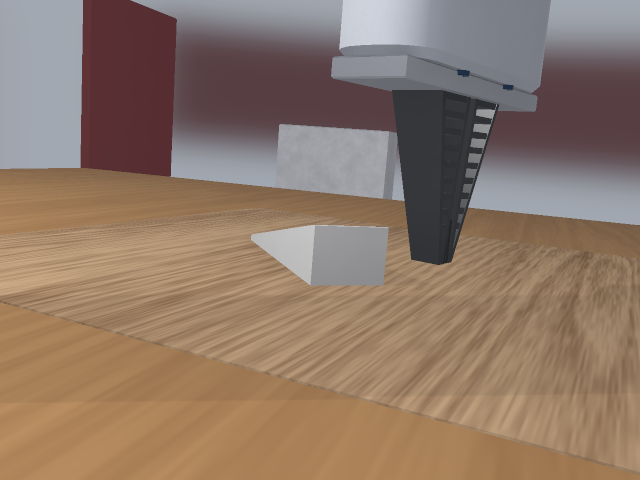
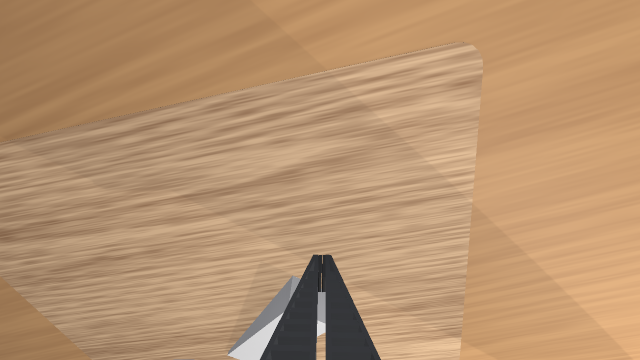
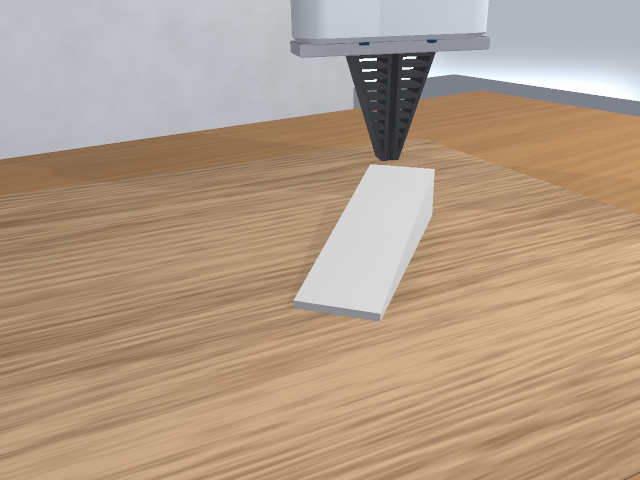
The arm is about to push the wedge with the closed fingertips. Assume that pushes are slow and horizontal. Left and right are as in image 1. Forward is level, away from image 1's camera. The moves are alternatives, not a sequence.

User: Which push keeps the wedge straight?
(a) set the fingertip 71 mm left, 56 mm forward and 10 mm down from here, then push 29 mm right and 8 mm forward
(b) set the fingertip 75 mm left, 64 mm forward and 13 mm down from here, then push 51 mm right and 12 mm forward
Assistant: (a)

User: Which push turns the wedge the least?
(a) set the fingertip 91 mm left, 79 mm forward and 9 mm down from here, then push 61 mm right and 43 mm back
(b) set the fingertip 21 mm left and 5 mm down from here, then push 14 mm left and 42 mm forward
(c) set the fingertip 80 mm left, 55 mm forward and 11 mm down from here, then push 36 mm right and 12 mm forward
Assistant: (b)

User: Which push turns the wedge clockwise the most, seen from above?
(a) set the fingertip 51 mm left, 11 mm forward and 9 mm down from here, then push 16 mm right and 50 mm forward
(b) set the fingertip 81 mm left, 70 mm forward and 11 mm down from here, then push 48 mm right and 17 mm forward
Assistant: (b)
